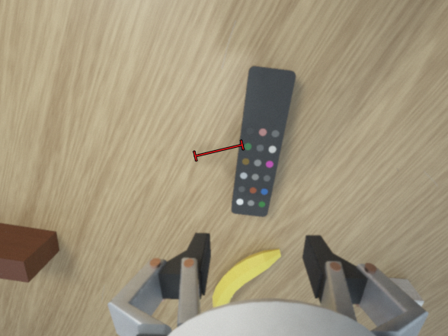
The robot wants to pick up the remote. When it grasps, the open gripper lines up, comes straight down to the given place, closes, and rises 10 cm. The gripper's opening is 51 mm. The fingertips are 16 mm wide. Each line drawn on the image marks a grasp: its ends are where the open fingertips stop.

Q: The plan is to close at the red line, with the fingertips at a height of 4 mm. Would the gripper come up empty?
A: Yes
